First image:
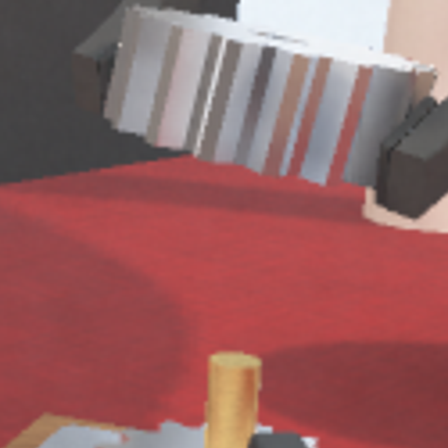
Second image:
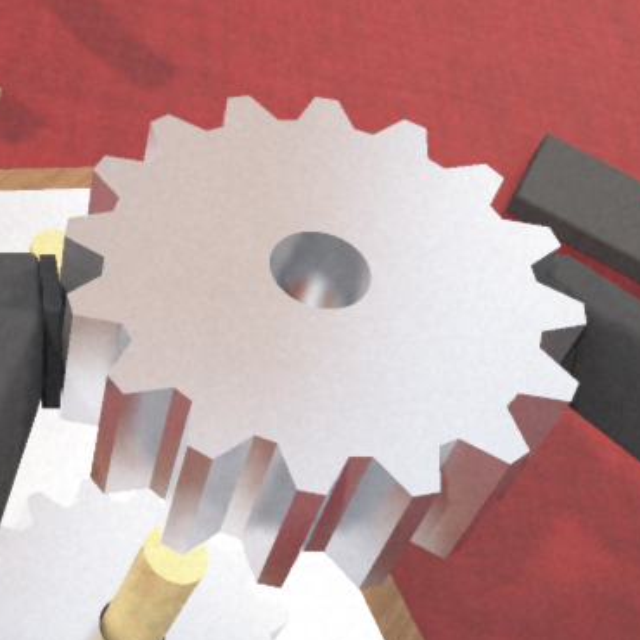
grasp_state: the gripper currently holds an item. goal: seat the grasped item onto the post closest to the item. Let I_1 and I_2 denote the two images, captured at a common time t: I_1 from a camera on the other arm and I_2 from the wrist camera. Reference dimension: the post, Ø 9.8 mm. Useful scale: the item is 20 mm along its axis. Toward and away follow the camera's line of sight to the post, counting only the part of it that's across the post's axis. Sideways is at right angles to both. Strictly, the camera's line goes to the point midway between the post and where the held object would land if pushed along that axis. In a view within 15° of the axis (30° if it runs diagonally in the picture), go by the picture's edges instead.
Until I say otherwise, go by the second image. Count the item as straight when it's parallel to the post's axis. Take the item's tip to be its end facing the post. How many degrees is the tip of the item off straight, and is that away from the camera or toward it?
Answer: 9°, away from the camera
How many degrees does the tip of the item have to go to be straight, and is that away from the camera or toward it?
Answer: 9°, toward the camera
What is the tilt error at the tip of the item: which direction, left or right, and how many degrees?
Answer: Right, 6°
